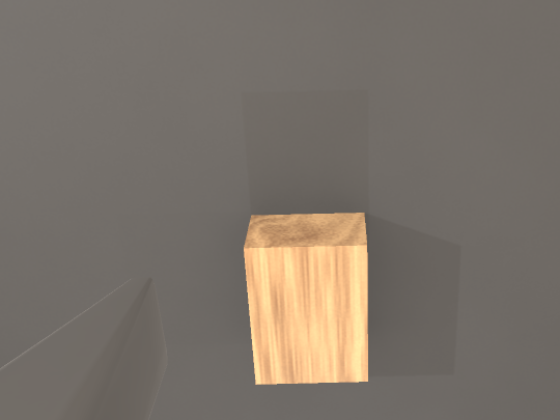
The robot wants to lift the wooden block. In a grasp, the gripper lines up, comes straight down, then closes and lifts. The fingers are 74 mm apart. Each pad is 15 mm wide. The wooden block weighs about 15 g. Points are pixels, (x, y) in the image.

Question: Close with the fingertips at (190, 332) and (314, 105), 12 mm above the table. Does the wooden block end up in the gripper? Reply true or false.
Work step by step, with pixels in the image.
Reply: Way in: clear.
The fingers overlap it by 7 mm from their tips.
They meet a corner or a slope.
That's too steep for friction to hold.
Answer: false
